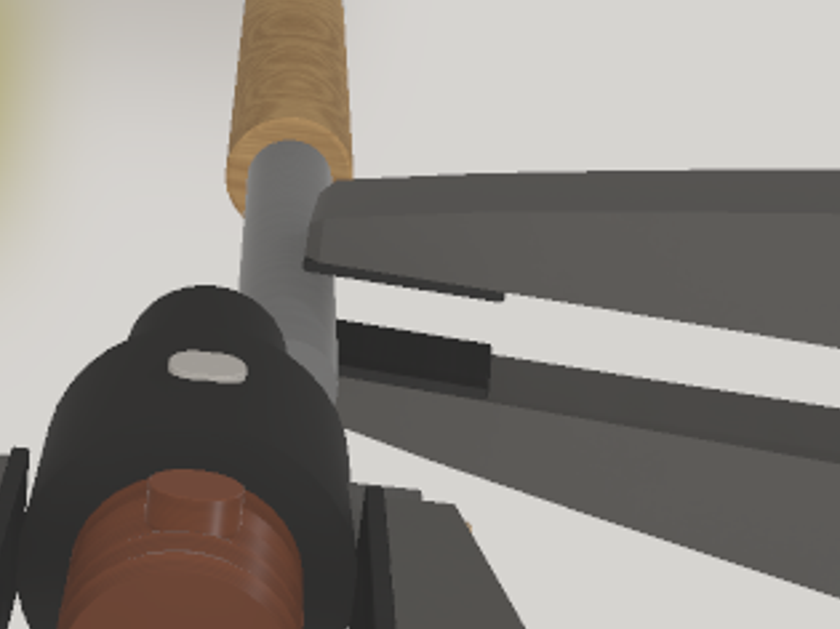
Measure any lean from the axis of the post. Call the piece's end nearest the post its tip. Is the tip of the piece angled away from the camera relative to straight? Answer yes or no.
yes

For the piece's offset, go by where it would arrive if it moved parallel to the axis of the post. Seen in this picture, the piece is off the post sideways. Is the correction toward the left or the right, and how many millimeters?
Toward the right, 7.7 mm

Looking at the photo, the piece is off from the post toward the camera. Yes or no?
Yes
